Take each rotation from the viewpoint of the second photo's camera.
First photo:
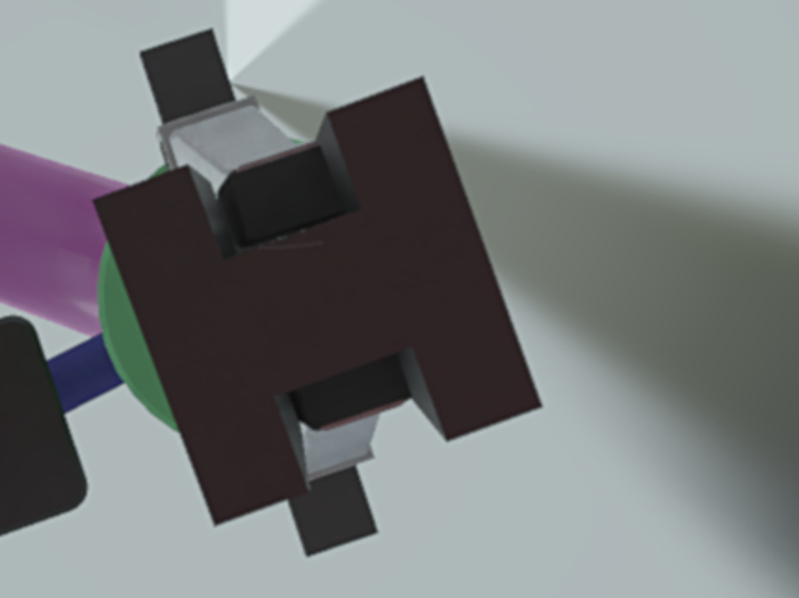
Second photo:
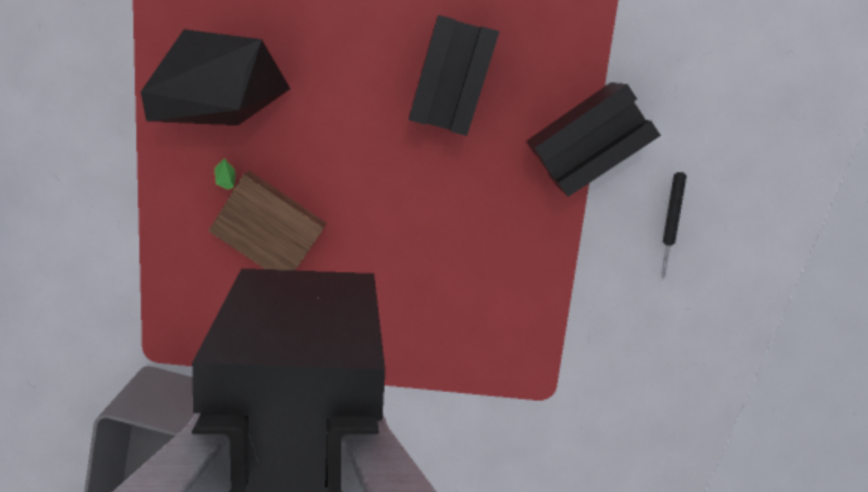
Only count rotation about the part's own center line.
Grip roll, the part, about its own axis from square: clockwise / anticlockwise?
clockwise
